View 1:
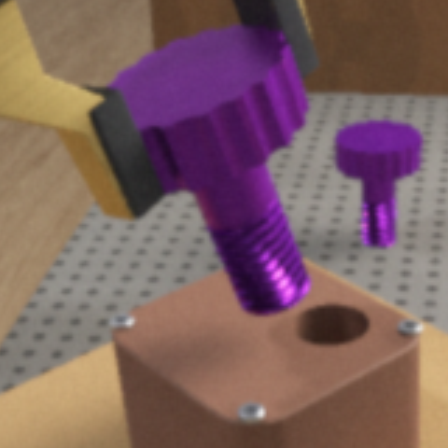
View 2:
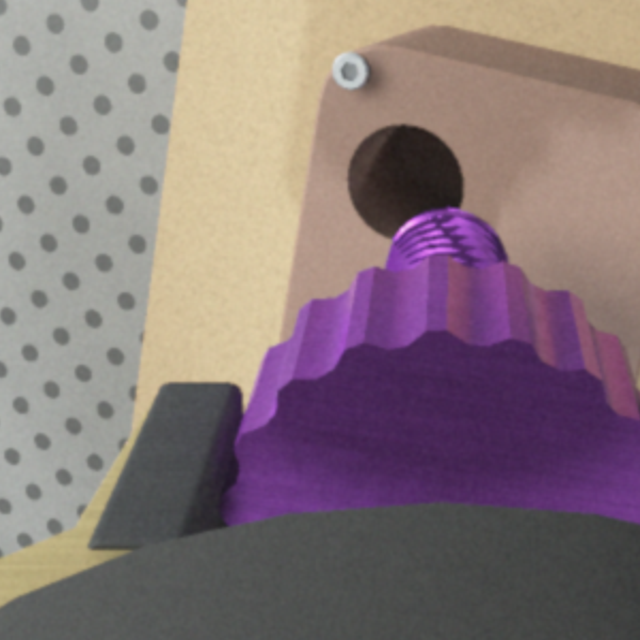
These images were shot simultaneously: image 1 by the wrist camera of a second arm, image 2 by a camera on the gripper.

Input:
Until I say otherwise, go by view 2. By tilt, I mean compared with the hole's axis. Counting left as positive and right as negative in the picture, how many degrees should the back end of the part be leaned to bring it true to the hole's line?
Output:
14°
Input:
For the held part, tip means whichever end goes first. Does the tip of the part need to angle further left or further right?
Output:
Further right
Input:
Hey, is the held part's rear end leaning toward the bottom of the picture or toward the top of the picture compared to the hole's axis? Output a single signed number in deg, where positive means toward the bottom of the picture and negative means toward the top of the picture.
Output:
+8
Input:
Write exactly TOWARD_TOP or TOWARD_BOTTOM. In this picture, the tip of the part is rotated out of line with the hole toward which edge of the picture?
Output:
TOWARD_TOP
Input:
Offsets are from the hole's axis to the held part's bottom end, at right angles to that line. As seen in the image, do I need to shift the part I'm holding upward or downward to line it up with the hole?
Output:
upward
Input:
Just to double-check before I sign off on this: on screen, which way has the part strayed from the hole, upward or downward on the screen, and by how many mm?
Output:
Downward, 9.8 mm
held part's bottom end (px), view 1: [275, 293]
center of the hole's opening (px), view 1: [330, 324]
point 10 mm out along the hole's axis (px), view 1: [329, 291]
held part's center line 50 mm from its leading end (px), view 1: [210, 130]
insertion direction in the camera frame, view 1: [-0.02, 0.83, 0.56]
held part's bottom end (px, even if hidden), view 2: [447, 262]
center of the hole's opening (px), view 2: [405, 184]
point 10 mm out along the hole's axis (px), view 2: [388, 198]
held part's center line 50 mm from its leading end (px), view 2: [446, 445]
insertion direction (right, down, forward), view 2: [0.24, -0.21, 0.95]
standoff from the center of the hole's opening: 1.13 cm
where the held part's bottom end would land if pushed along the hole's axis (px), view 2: [463, 243]
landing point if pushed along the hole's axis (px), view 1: [277, 330]
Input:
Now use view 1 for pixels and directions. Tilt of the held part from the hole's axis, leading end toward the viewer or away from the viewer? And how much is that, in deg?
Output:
away, 5°
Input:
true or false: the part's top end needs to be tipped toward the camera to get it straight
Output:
false
